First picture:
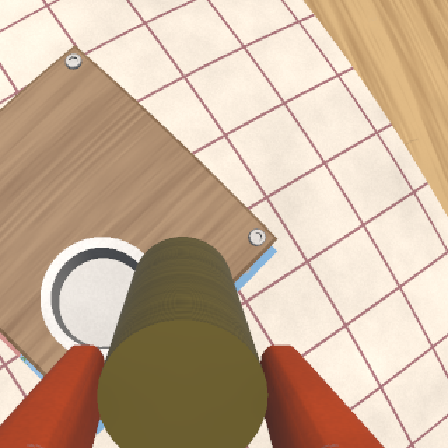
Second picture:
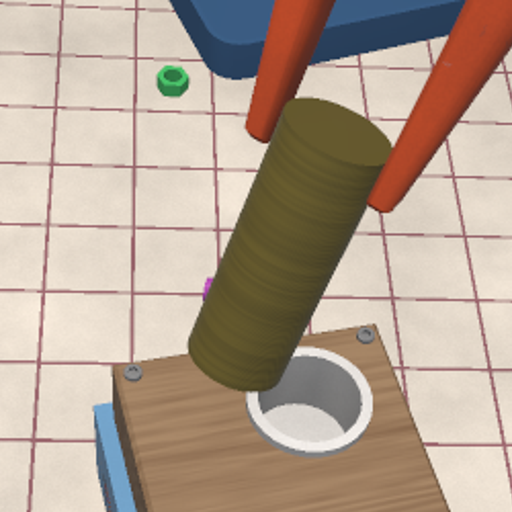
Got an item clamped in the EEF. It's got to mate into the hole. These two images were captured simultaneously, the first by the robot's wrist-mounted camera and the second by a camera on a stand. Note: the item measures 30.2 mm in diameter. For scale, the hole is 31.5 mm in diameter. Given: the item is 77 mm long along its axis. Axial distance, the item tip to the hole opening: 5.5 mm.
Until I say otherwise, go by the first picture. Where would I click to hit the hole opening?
[101, 298]

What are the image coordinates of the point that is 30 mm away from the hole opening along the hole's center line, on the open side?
[98, 290]

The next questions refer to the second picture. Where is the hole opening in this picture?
[309, 397]

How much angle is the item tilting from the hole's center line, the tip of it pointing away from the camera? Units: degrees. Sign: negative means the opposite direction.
-16

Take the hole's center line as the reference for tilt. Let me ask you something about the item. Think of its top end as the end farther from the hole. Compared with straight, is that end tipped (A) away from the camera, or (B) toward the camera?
A

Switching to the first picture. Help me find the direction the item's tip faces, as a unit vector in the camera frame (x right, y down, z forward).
[0.00, -0.36, 0.93]

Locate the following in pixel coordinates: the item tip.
[182, 285]

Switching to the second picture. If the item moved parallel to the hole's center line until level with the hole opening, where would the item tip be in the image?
[234, 368]

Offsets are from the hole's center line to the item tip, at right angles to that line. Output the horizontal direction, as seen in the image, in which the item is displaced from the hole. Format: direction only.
left

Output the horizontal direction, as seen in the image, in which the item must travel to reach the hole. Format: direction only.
right

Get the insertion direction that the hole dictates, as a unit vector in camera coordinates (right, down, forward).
[-0.08, 0.51, 0.86]

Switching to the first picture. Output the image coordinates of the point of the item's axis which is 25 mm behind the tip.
[182, 310]

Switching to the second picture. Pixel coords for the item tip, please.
[235, 357]

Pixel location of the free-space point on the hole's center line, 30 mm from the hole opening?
[324, 335]

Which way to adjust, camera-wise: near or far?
Near.

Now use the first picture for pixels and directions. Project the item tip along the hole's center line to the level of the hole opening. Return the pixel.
[180, 287]

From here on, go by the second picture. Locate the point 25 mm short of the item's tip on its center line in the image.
[265, 292]
